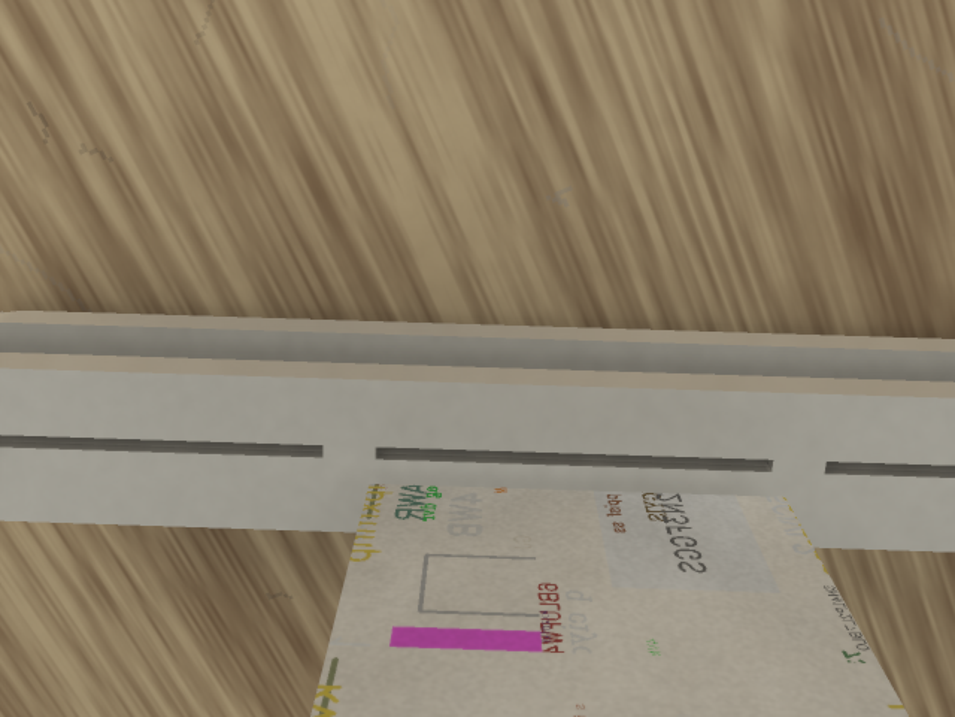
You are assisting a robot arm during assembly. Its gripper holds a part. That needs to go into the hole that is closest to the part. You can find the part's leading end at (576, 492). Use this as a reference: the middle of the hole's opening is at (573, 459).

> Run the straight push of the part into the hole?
Yes. It's lined up and straight, so slide it straight in.
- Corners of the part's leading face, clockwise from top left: (379, 483), (773, 496), (773, 502), (379, 489)
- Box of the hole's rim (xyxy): [378, 447, 770, 472]
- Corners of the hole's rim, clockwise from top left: (378, 447), (770, 459), (768, 472), (378, 459)
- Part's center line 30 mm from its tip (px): (598, 632)
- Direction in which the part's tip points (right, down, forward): [0.02, -0.34, 0.94]
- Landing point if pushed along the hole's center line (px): (571, 461)
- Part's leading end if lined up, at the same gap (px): (578, 490)
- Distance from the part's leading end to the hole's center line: 0 mm
